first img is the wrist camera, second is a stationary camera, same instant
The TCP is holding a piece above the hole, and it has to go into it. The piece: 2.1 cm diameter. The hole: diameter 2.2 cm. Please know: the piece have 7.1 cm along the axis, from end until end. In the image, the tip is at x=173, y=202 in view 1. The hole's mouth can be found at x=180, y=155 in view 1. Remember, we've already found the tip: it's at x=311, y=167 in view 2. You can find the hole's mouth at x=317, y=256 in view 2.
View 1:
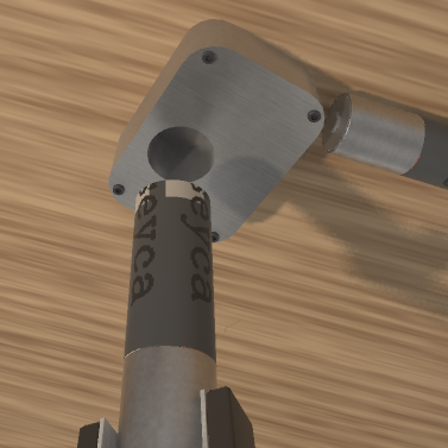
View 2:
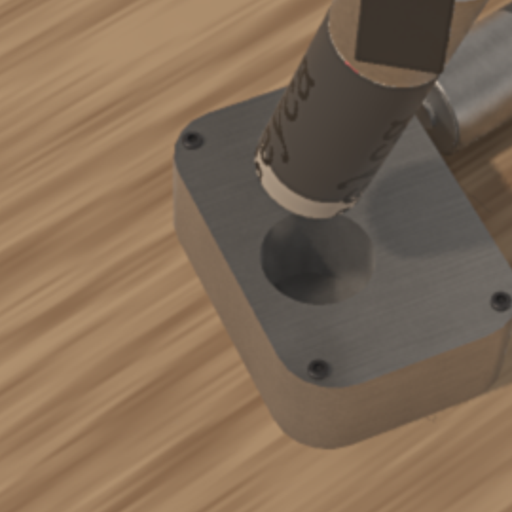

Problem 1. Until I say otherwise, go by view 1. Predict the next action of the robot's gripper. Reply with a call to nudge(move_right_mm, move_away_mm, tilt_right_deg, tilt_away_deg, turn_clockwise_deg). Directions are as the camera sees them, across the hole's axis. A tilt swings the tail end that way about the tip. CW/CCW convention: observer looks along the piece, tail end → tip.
nudge(1.3, 2.5, -3, -15, 0)
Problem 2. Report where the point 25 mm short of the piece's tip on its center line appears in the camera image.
x=171, y=283
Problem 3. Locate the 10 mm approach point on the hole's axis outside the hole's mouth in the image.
x=179, y=173
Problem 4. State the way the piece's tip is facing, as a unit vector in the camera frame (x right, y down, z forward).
[0.04, -0.68, 0.73]
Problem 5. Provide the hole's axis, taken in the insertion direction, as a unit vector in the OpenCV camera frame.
[0.09, -0.47, 0.88]
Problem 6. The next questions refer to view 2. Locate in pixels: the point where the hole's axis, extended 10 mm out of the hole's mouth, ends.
x=320, y=225
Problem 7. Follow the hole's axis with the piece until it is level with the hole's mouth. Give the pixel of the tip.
x=303, y=254
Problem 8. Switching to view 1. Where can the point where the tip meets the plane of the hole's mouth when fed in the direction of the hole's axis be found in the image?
x=177, y=148
